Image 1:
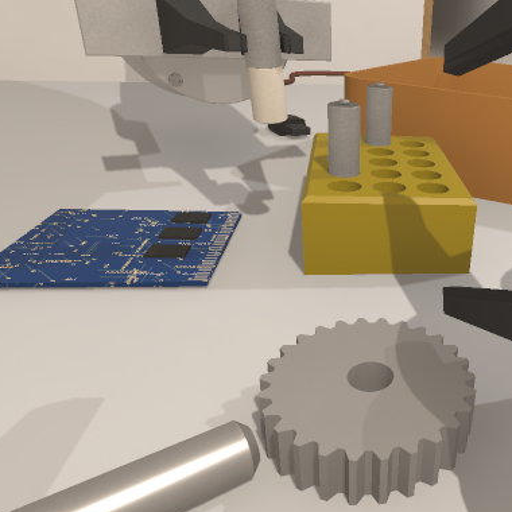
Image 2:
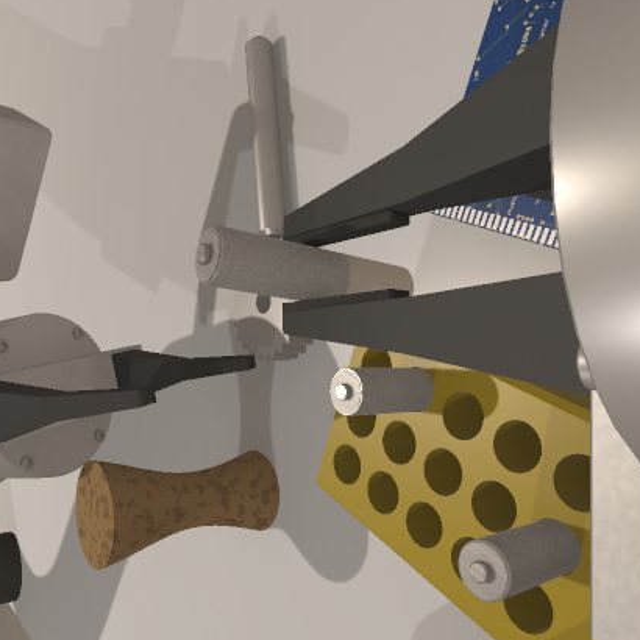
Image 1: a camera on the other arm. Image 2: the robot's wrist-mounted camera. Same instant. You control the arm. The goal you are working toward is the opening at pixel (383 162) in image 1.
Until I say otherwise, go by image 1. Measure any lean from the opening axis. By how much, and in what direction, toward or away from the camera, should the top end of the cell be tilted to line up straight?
6° away from the camera
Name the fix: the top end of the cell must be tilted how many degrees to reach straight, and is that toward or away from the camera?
6 degrees away from the camera
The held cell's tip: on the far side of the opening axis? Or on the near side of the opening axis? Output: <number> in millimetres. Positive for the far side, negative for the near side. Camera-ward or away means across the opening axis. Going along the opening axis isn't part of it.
-13.0
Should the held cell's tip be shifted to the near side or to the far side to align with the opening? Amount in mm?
13.0 mm to the far side
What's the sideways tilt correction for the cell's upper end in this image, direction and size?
Right, 2°
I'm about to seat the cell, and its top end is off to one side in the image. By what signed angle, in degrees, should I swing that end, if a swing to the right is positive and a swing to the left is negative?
2°
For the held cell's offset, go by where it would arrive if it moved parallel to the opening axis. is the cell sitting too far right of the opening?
no
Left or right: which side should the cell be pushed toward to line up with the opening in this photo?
right
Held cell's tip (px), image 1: (270, 119)
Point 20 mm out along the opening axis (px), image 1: (384, 107)
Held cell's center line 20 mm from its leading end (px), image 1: (262, 53)
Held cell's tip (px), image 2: (396, 291)
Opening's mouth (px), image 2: (442, 472)
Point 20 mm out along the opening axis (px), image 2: (381, 482)
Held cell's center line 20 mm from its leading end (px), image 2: (320, 276)
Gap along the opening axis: 16.9 mm
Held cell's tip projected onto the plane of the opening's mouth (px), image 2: (447, 297)
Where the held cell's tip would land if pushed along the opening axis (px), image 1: (273, 170)
